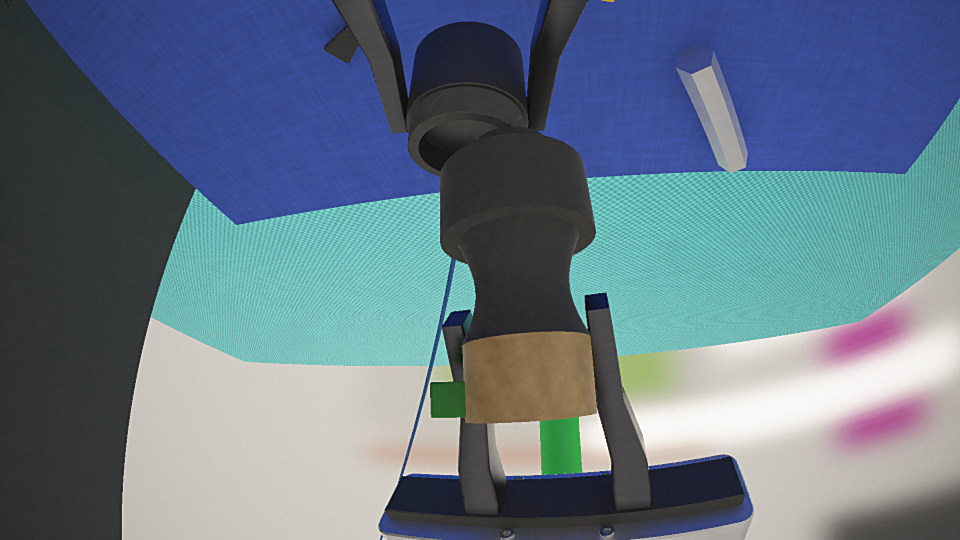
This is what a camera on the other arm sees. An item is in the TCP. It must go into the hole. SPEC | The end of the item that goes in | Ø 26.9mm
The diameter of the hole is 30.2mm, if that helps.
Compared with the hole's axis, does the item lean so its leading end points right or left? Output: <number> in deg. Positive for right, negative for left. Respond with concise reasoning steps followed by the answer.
Leading end at [510, 153]
50 mm back along its center line: [524, 315]
If it were straight, that would be at [516, 316]
The difference has a component of 8.2 px right
At about 3.9 px/mm, that's 8.2 / 3.9 = 2.1 mm
Its tail end leans asin(2.1 / 50) = 2° that way, so its leading end points left
Answer: -2

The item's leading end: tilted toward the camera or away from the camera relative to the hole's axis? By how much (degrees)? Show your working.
If it were straight, the item would be seen about 55° from end-on
It's seen about 54° from end-on
Its tail end leans 55 - 54 = 1° toward the camera, so its leading end points away from the camera
Answer: Away, 1°

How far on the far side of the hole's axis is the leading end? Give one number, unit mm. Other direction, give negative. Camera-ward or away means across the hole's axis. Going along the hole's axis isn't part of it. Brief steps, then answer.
Leading end at [510, 153], hole at [466, 150]
Gap along the axis ≈ 3.1 mm
Pushed straight in, it lands at [509, 145]
Its miss has a component of 4.9 px toward the camera
Scale that way ≈ 1.88 px/mm
Offset = 4.9 / 1.88 = 2.6 mm
Answer: -2.6

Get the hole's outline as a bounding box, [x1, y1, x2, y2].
[418, 120, 514, 175]

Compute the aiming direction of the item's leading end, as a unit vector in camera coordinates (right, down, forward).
[-0.04, -0.94, 0.33]

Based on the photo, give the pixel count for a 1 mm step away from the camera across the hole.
1.9

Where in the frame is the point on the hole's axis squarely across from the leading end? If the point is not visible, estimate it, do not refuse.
[466, 158]
